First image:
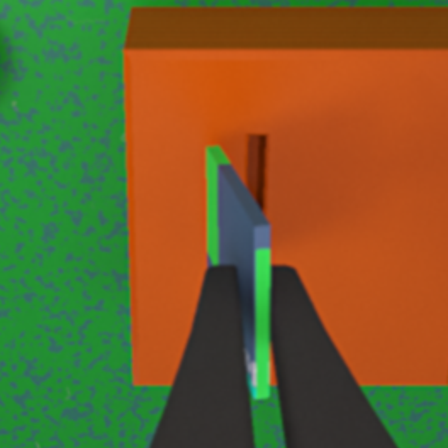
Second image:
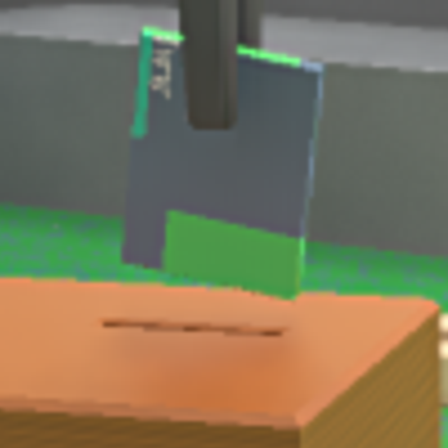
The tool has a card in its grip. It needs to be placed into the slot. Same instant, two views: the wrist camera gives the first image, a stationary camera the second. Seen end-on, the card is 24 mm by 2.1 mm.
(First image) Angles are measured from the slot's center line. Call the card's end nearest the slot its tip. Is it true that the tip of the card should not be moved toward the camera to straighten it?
No
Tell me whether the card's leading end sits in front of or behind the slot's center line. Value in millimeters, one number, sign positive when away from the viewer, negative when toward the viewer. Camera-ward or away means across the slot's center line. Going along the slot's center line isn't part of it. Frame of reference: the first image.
-1
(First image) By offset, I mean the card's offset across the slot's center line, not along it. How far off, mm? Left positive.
7 mm
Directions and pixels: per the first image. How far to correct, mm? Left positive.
-7 mm
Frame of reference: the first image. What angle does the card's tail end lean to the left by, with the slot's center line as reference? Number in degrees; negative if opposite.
-10
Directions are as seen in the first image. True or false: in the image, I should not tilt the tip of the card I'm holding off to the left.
True
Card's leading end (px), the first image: (212,215)
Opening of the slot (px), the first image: (255,201)
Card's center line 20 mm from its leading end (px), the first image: (240,271)
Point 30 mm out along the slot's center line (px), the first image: (273,322)
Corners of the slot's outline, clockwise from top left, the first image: (248,136), (266,136), (261,262), (244,262)
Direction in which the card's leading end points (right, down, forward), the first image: [-0.16, -0.19, 0.97]
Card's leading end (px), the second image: (209,279)
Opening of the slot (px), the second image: (189,326)
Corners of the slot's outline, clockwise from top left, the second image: (95,324), (103,318), (285,328), (277,334)
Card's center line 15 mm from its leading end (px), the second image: (219,173)
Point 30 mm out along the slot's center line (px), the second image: (183,94)
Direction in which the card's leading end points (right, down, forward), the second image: [-0.06, 0.83, 0.55]
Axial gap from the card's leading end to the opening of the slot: 4 mm
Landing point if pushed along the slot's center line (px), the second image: (210,313)
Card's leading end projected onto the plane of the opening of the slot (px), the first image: (212,200)
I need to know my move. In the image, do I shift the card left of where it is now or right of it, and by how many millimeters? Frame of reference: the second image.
Left of it, 3 mm
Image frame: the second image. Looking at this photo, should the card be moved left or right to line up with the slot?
It should be moved left.
